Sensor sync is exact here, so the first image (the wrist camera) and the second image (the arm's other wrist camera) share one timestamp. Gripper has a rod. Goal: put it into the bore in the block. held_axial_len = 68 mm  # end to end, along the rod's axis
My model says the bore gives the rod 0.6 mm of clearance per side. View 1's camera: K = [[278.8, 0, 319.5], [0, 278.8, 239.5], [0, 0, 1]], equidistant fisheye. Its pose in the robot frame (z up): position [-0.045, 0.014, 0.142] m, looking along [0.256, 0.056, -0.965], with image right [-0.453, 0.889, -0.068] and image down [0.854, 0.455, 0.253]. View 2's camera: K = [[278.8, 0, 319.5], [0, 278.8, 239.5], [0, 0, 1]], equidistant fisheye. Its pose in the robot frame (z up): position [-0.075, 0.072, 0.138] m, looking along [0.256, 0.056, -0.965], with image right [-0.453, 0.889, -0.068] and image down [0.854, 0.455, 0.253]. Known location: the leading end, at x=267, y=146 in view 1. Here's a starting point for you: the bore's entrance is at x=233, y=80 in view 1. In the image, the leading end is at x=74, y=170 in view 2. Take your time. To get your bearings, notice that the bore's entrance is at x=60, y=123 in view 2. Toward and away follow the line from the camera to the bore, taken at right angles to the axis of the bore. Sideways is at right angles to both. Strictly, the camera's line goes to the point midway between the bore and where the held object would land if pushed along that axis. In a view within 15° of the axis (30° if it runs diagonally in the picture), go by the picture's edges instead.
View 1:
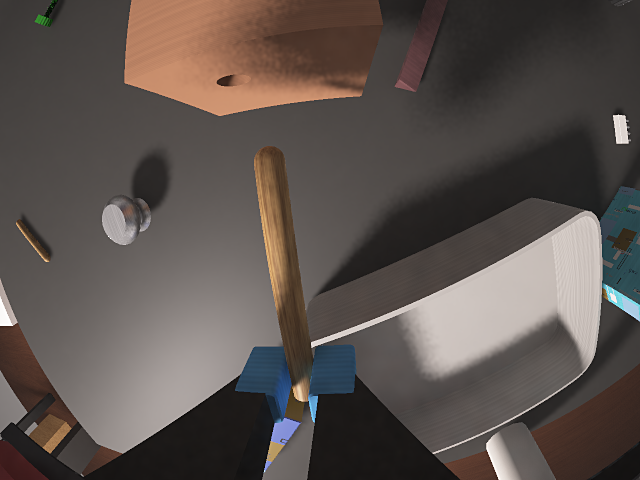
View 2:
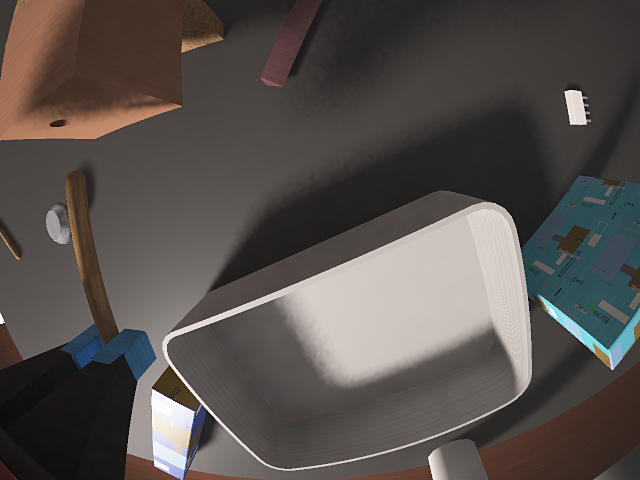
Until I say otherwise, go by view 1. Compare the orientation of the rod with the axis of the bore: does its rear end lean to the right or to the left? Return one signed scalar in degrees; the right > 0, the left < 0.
0.4

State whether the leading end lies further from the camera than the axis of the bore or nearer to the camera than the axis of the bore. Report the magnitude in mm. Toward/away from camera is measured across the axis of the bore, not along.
1.9 mm nearer

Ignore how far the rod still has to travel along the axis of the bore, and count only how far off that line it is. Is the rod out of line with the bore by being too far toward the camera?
Yes

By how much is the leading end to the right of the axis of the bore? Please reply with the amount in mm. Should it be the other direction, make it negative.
6.8

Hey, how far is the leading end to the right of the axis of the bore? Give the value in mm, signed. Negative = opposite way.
6.8

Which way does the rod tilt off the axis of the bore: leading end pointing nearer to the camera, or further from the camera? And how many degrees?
4.6° further

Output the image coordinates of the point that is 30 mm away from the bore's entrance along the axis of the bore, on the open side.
x=245, y=200

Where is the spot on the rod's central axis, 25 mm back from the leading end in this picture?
x=281, y=251

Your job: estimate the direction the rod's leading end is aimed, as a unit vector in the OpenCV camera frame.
[-0.12, -0.98, -0.17]

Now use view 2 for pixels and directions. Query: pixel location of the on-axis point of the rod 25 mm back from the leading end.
x=84, y=248

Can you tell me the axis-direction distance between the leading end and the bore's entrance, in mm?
18.0

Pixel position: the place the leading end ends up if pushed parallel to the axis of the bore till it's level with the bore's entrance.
x=71, y=116

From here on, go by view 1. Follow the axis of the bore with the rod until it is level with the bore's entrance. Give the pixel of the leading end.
x=261, y=75

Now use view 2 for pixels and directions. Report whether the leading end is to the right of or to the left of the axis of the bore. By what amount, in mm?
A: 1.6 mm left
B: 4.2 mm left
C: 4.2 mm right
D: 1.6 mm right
C
